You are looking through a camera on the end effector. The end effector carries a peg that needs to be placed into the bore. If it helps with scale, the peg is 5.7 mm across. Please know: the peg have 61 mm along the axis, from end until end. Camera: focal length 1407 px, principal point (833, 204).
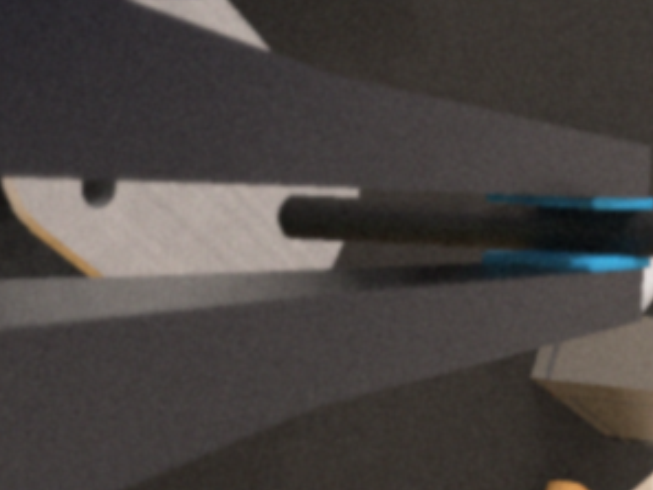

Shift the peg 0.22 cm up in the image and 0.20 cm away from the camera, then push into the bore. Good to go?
Yes. It's already straight, so go ahead.
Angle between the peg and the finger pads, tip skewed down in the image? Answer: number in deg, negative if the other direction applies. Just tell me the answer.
1
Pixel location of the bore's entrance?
(98, 187)
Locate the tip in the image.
(288, 216)
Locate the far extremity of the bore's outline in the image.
(116, 188)
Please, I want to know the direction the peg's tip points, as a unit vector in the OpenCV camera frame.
[-0.96, -0.04, 0.28]
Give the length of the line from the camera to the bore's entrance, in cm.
21.5 cm
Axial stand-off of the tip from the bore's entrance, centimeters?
3.29 cm
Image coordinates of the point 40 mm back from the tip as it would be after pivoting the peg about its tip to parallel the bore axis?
(569, 237)
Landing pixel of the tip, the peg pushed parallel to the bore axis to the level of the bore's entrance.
(85, 202)
